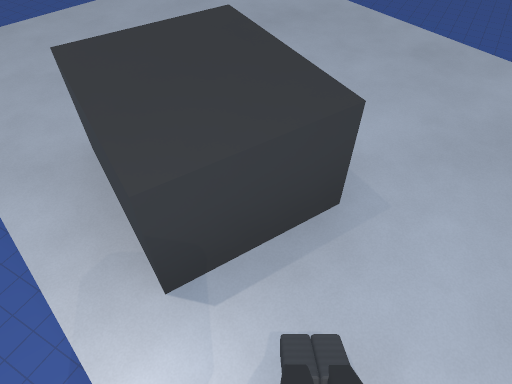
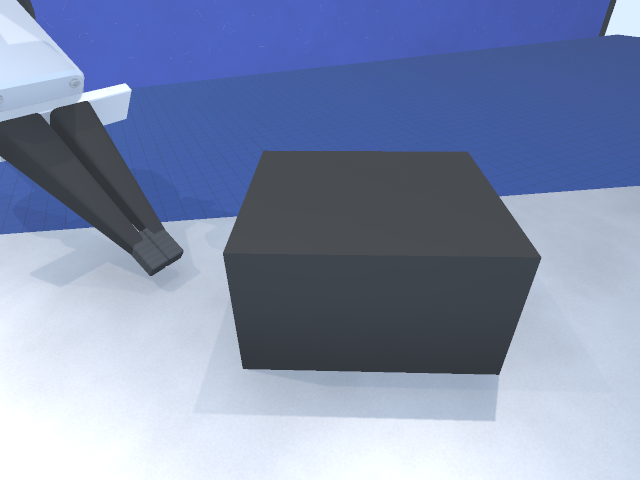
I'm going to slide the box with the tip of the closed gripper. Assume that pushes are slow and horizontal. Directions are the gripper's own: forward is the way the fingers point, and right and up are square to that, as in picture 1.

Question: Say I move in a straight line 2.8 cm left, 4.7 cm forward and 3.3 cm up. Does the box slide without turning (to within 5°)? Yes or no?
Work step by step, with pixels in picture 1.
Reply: The push goes from (309, 344) to (227, 200).
In picture 1, it goes mostly up.
The center of mass is at (201, 129). Projected to the push's height, it's at (205, 159).
The push's line passes through the center of mass.
Pushing up, through the center of mass, slides it with almost no turn.
Answer: Yes

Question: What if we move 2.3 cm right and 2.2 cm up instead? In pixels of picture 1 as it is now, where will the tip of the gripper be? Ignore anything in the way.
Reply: (389, 278)

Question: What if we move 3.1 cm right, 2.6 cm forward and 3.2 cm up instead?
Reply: (391, 219)

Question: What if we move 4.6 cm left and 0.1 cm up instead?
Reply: (160, 341)

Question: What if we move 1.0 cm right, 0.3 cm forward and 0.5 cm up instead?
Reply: (339, 325)
